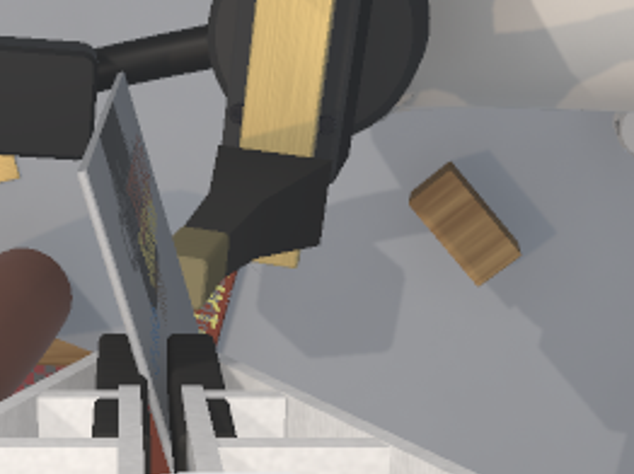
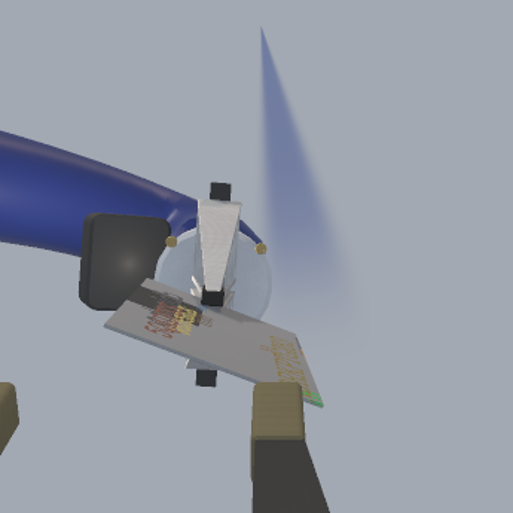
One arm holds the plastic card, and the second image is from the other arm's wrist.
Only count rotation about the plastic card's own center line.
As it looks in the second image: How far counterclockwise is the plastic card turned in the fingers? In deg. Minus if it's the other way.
-17
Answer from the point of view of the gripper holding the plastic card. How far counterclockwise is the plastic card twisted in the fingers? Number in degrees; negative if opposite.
17
